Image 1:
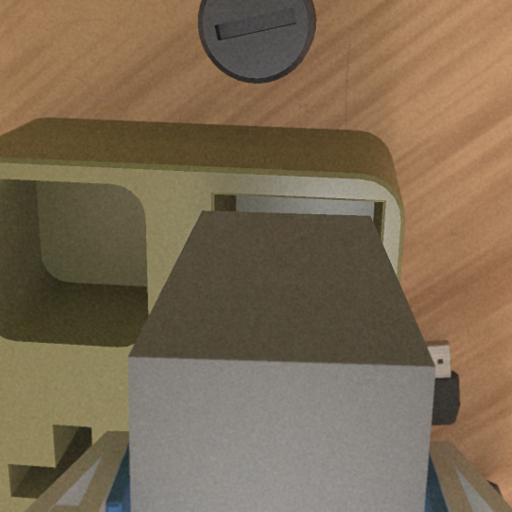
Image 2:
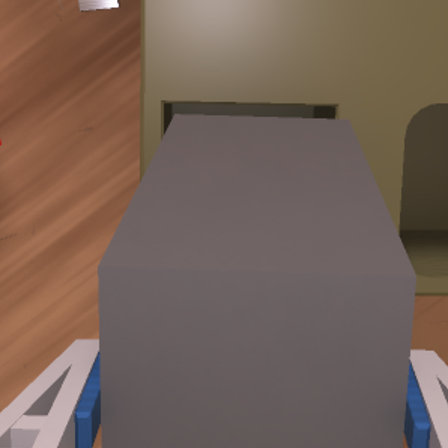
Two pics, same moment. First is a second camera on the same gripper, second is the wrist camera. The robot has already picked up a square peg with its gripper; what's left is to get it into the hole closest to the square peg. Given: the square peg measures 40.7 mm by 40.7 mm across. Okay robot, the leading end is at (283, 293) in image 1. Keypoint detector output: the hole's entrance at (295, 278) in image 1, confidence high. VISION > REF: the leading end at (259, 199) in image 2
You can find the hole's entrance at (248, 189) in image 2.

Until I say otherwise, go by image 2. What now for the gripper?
Tilt the square peg's rear end 4° right and 4° up in the image, pivoting on its leading end. Shift the square peg 2 mm left. Then guide it straight in.
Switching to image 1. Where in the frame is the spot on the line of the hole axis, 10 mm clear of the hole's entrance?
(292, 292)
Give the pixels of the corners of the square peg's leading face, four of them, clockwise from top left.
(202, 210), (370, 215), (361, 372), (201, 367)
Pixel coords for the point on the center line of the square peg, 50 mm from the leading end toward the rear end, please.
(281, 377)
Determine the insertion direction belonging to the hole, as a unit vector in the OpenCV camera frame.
[0.08, -0.31, 0.95]
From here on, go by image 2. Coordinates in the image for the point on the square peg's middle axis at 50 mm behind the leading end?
(256, 286)
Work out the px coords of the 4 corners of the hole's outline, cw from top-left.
(163, 103), (336, 107), (328, 270), (162, 269)
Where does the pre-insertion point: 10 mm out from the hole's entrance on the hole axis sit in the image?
(250, 199)
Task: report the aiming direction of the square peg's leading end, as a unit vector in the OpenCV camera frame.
[0.01, -0.25, 0.97]
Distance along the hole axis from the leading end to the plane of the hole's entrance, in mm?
11 mm
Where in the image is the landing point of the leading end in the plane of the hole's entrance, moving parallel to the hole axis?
(256, 189)
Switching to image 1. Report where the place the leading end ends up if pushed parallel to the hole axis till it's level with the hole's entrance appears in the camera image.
(286, 278)
